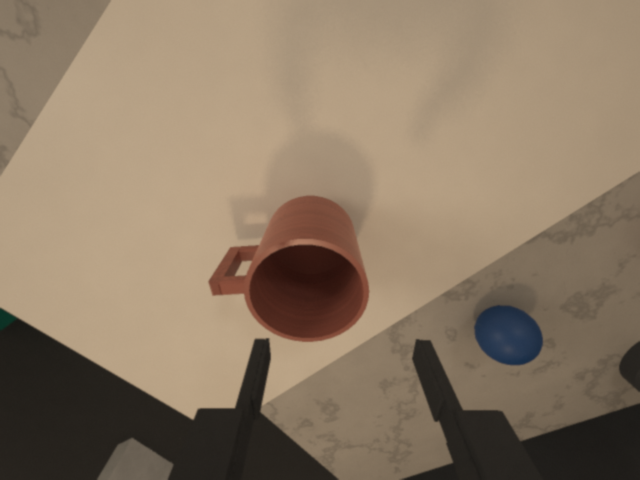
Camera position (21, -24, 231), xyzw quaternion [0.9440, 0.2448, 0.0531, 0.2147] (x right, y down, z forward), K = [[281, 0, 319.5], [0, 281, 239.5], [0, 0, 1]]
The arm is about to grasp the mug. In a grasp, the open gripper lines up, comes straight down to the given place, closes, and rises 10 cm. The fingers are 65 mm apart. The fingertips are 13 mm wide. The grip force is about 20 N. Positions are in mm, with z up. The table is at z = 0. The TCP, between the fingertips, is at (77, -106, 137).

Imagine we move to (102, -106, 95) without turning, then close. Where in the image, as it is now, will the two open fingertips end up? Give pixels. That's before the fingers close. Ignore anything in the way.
(318, 308) and (426, 309)

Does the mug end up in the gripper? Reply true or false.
false
